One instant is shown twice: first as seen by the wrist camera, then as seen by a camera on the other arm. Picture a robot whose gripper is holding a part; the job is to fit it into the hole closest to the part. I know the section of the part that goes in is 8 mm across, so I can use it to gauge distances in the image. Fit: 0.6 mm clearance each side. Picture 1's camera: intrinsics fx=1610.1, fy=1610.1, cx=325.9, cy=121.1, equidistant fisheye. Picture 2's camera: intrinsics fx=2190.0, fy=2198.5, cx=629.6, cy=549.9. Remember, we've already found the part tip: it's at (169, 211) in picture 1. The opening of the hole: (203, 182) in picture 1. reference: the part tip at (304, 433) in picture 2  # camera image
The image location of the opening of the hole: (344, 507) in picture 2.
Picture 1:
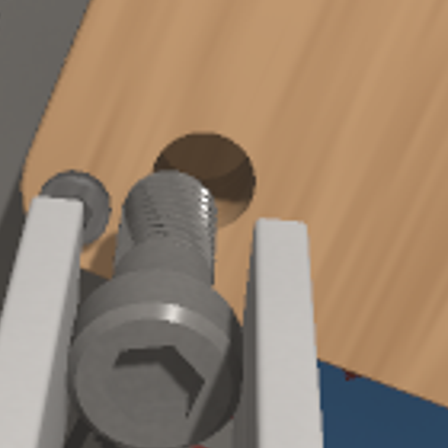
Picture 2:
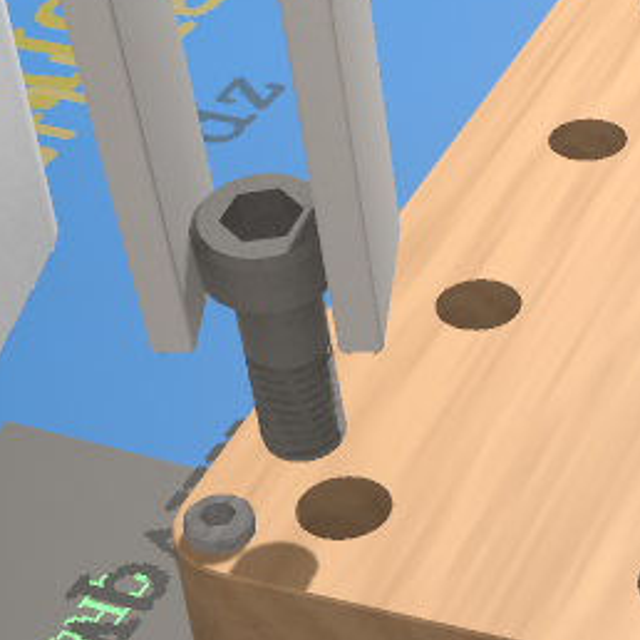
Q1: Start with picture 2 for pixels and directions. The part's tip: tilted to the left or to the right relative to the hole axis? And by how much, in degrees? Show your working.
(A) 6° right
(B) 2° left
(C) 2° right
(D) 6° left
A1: Tip at (304, 433)
20 mm back along its center line: (272, 270)
If it were straight, that would be at (277, 252)
The difference has a component of 6.9 px to the left
At about 11.76 px/mm, that's 6.9 / 11.76 = 0.6 mm
Its rear end leans asin(0.6 / 20) = 2° that way, so its tip points to the right
Answer: C
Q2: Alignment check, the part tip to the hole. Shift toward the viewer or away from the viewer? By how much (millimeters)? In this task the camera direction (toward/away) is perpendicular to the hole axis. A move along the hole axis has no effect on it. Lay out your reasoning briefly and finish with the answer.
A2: Picture 2: tip at (304, 433), hole at (344, 507)
Picture 1: tip at (169, 211), hole at (203, 182)
Let g be the gap along the axis, d the offset away from picture 2's camera, and s the offset to the right in picture 2
s ≈ -2.6 mm
In picture 2 it looks 7.3 mm out along the axis: 0.76 g + 0.65 d + 0.01 s = 7.3
In picture 1 it looks 2.5 mm out along the axis: 0.32 g - 0.93 d - 0.15 s = 2.5
Solving: g = 8.9 mm, d = 0.8 mm
Answer: 0.8 mm toward
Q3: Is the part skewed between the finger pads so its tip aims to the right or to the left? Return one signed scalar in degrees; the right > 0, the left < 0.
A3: 0
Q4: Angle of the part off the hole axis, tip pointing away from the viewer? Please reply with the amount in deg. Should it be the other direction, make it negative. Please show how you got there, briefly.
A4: If it were straight, the part would be seen about 52° from end-on
It's seen about 45° from end-on
Its rear end leans 52 - 45 = 7° toward the viewer, so its tip points away from the viewer
Answer: 7
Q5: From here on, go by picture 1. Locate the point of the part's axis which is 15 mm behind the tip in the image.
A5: (160, 303)
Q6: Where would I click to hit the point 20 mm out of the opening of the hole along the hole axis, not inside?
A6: (200, 266)
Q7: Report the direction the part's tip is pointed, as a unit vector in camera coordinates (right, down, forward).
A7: [-0.04, -0.41, 0.91]
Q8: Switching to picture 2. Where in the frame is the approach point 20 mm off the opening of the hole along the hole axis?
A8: (320, 336)
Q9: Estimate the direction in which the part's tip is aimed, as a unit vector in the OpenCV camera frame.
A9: [0.02, 0.65, 0.76]
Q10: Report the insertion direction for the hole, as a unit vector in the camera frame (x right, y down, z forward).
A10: [0.02, 0.74, 0.67]
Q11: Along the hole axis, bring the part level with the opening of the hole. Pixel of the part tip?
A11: (315, 506)
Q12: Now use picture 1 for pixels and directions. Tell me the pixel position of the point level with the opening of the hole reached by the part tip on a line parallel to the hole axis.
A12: (172, 177)
